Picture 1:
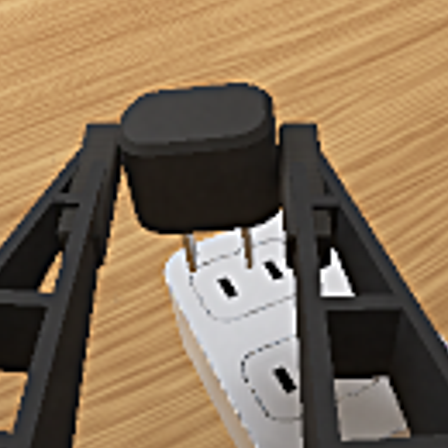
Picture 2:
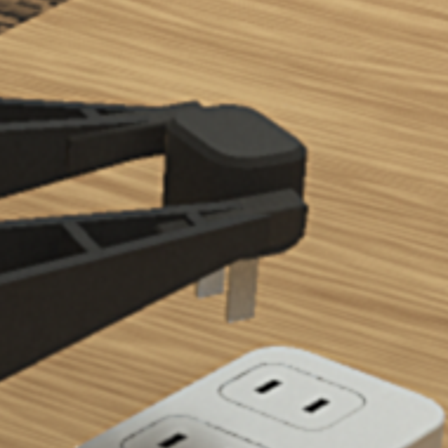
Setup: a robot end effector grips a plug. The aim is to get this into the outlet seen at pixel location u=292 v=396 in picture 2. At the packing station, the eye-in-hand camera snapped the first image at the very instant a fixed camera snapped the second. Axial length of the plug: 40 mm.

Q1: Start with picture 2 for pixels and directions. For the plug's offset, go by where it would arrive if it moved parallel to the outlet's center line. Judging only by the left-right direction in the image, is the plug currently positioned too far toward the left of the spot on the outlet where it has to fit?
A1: Yes

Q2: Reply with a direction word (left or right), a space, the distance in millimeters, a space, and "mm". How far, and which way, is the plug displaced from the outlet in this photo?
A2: left 15.9 mm

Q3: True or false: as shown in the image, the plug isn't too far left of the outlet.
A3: False

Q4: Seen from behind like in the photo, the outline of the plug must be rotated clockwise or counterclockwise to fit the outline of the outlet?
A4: counterclockwise

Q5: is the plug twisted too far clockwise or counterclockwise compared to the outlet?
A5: clockwise

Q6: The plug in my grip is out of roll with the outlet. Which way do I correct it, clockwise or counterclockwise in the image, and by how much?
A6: Counterclockwise, by 23.0°.

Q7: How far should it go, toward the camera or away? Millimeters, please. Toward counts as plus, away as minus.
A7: -5.7 mm

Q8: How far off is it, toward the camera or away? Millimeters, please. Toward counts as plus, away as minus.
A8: +5.7 mm

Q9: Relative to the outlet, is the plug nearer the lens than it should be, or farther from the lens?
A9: Nearer
